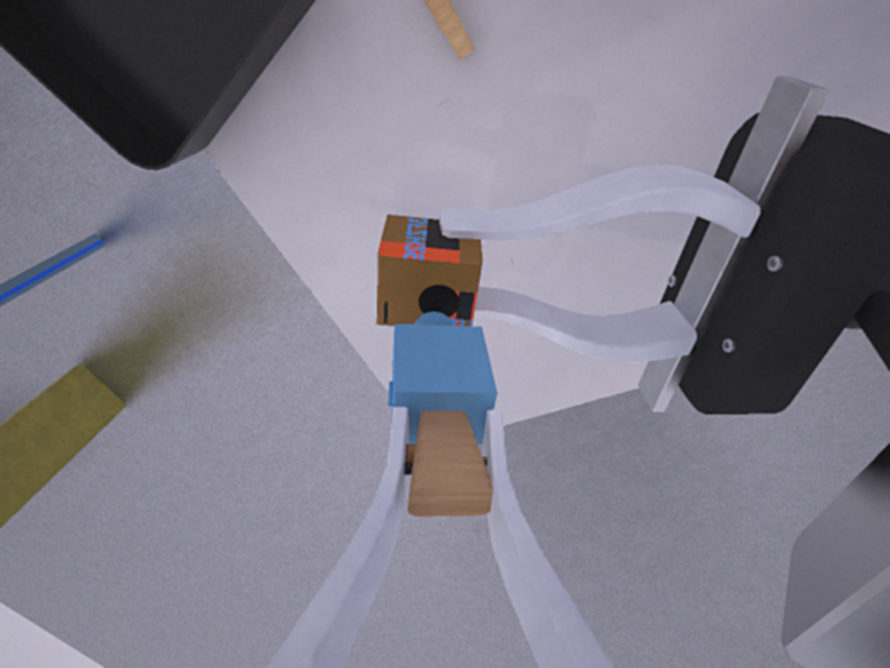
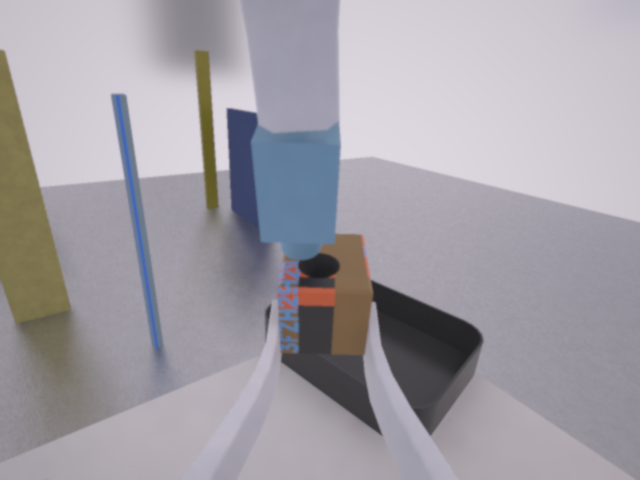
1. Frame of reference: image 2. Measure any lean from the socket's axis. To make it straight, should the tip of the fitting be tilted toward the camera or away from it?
The tip should be tilted 6° toward the camera.
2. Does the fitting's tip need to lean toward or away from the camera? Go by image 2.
It needs to lean toward the camera.
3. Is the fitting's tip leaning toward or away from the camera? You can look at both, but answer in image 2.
It's leaning away from the camera.
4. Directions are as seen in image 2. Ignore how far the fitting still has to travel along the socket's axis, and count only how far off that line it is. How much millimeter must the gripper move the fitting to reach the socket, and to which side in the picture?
5.7 mm to the right
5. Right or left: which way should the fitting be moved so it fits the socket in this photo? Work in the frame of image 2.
right
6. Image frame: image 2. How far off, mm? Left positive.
5.7 mm
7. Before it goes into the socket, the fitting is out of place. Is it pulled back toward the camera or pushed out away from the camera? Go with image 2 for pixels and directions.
Pushed out
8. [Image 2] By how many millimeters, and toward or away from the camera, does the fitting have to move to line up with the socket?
1.3 mm toward the camera.
